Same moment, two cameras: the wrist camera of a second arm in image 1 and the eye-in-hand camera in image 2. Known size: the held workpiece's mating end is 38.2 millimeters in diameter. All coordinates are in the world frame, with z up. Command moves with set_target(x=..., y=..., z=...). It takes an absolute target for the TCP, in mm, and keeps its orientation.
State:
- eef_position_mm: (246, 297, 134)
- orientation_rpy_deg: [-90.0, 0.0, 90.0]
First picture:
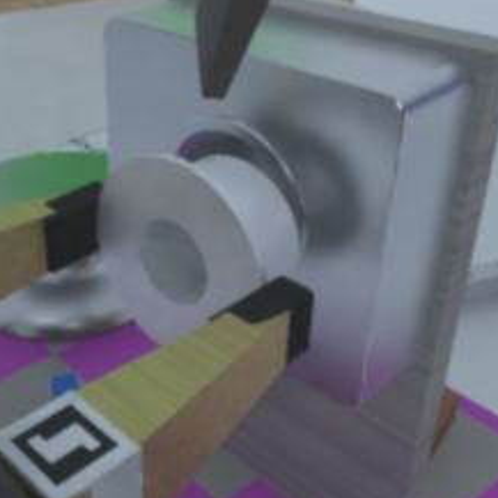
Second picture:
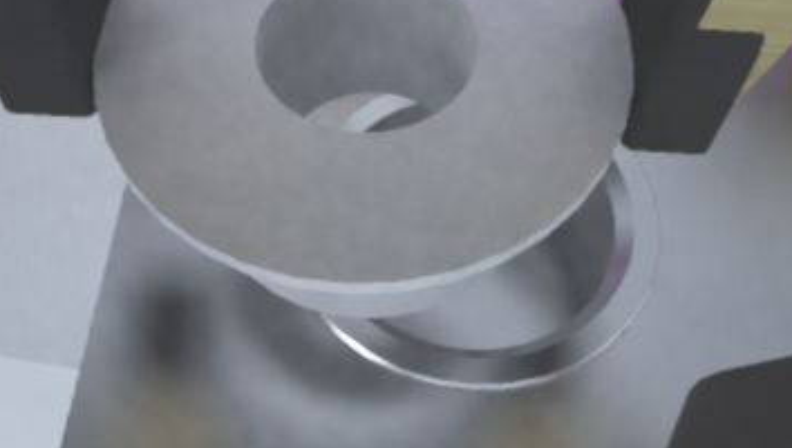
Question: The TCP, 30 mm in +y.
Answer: set_target(x=246, y=327, z=134)
